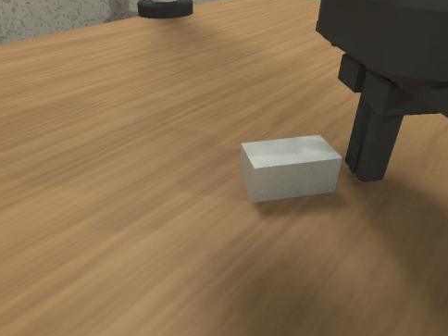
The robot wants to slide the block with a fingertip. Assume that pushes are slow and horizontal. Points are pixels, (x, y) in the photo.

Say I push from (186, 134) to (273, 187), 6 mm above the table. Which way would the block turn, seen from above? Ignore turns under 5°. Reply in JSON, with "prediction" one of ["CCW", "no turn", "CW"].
{"prediction": "CCW"}

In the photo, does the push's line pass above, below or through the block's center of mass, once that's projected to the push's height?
Below it

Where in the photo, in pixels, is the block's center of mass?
(287, 167)

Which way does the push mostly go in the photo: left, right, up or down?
right
